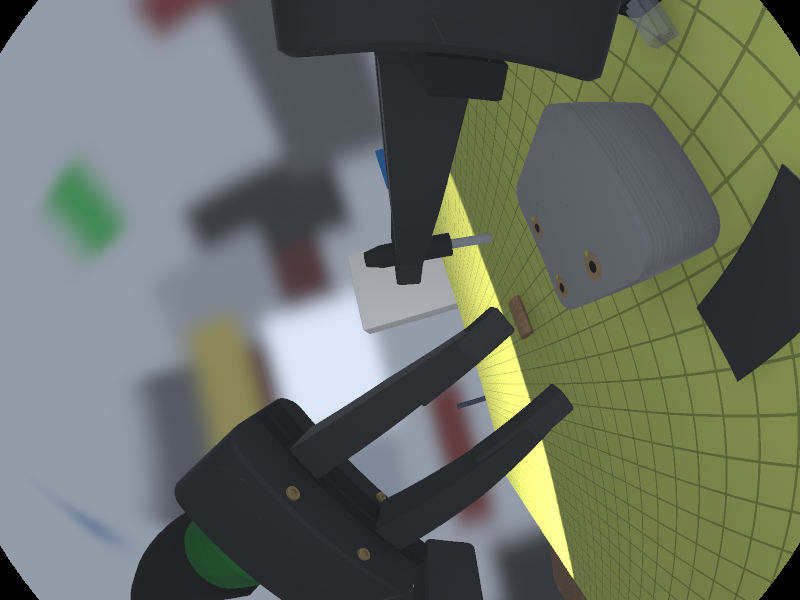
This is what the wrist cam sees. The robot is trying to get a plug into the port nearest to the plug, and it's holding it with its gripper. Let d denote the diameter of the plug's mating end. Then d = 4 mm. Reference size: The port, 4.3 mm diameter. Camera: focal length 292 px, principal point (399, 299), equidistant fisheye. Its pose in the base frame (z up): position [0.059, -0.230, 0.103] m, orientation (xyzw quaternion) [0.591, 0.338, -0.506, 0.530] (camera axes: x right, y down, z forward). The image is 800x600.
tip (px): (491, 237)
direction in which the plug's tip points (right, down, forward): [0.98, -0.18, -0.05]
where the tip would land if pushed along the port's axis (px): (535, 225)
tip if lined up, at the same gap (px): (492, 240)

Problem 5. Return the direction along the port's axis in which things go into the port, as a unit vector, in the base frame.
[0.00, 0.00, -1.00]

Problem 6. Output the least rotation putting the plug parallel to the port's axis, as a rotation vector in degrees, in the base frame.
[3, 6, 0]

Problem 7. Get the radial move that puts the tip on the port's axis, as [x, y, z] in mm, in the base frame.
[1.4, 0.3, 0.0]

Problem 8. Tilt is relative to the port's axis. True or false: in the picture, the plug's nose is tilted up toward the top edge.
False
